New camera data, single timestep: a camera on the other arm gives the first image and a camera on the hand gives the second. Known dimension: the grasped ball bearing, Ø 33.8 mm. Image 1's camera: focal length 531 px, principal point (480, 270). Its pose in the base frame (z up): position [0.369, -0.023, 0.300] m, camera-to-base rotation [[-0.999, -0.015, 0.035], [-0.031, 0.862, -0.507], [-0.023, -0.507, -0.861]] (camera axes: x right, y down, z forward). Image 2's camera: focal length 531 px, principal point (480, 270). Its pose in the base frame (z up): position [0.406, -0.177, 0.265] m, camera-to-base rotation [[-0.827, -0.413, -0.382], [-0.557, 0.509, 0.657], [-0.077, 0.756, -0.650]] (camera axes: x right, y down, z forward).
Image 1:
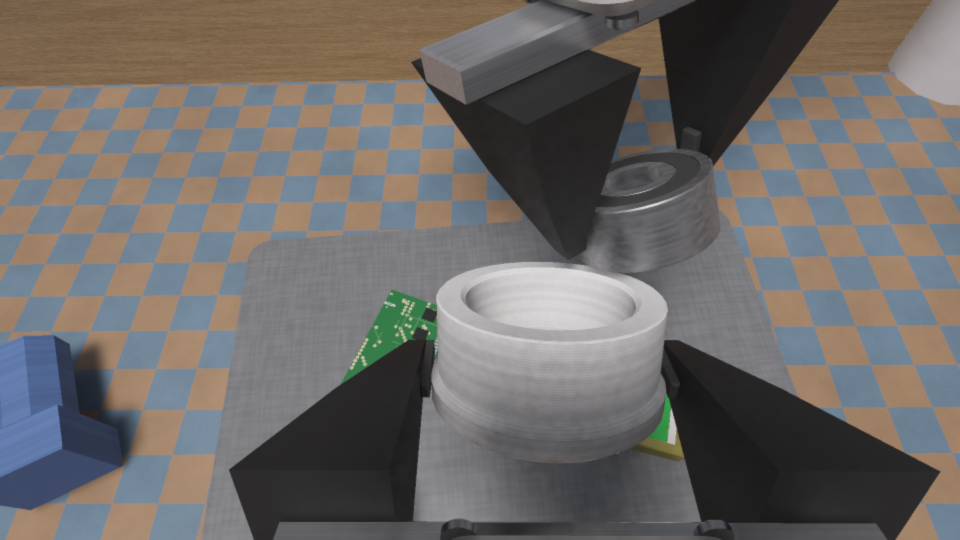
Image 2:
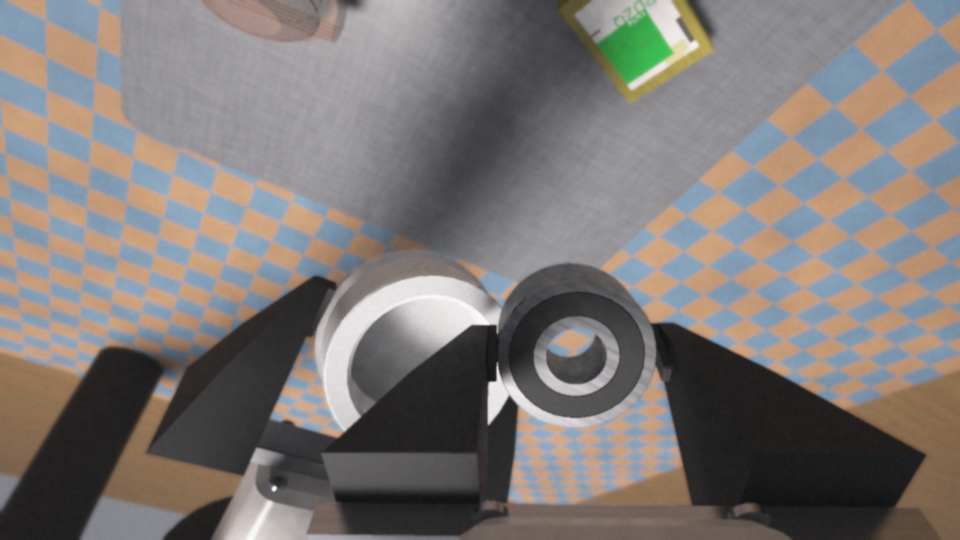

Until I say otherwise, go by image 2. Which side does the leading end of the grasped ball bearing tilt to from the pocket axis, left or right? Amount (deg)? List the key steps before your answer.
Leading end at (568, 331)
10 mm back along its center line: (573, 347)
If it were straight, that would be at (589, 346)
The difference has a component of 14.5 px left
At about 4.06 px/mm, that's 14.5 / 4.06 = 3.6 mm
Its rear end leans asin(3.6 / 10) = 21° that way, so its leading end points right
=> Right, 21 deg
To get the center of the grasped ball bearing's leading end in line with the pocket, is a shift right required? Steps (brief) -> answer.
Leading end at (568, 331), pocket at (426, 370)
Gap along the axis ≈ 7.0 mm
Pushed straight in, it lands at (555, 322)
Its miss has a component of 129.4 px right
Scale that way ≈ 3.89 px/mm
Offset = 129.4 / 3.89 = 33.3 mm
=> No
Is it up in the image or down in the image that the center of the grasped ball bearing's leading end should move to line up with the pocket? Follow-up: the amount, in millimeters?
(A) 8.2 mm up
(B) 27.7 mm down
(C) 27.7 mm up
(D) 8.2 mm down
D
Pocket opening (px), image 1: (549, 293)
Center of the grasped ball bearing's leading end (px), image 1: (645, 234)
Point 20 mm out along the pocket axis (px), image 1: (553, 197)
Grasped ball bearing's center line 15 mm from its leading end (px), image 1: (633, 178)
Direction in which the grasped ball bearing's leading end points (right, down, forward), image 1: [0.31, 0.84, 0.44]
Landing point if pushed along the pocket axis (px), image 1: (642, 262)
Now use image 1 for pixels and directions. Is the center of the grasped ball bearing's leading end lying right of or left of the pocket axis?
Right
